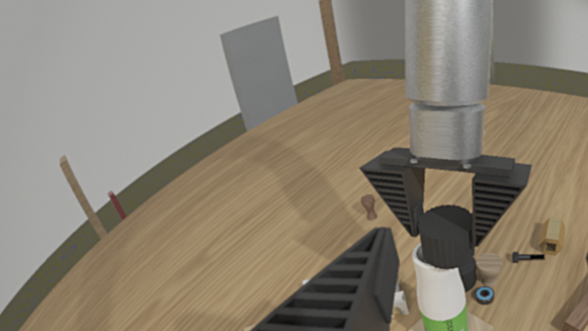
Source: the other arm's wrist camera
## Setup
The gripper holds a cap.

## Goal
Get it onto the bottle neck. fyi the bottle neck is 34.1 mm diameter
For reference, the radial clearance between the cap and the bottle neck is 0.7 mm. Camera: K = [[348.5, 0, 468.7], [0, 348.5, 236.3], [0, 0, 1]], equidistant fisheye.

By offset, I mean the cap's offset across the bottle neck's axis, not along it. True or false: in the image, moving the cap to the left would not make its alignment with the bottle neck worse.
True

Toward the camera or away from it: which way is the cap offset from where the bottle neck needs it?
Toward

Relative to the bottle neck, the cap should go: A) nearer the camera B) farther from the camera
B
